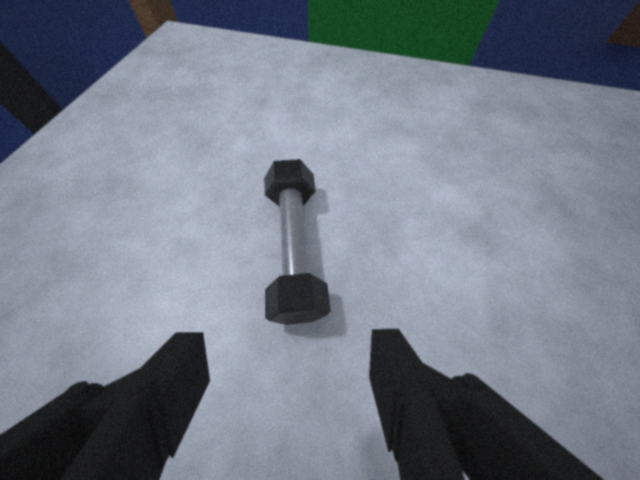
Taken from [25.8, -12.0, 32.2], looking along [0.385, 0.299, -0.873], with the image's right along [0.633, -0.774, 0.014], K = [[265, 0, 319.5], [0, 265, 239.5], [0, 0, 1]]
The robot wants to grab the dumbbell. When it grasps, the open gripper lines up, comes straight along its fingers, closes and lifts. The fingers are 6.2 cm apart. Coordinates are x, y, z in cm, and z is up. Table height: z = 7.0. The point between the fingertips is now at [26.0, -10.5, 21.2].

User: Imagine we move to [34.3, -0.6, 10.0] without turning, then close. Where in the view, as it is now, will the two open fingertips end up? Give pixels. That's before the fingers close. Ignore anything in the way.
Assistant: [250, 227] and [313, 226]

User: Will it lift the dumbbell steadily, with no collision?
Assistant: Yes.

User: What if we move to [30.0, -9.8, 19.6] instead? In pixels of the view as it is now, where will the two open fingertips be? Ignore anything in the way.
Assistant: [273, 281] and [396, 280]

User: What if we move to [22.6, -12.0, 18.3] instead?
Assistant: [189, 458] and [341, 454]

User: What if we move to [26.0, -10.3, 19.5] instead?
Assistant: [218, 358] and [359, 355]

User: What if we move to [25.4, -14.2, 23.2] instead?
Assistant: [253, 461] and [483, 455]

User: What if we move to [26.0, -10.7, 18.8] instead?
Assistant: [228, 365] and [364, 362]

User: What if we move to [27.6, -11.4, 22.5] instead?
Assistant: [246, 331] and [422, 328]

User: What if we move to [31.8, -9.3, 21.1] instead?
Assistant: [287, 237] and [415, 236]

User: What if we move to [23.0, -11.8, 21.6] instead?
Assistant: [152, 466] and [353, 461]
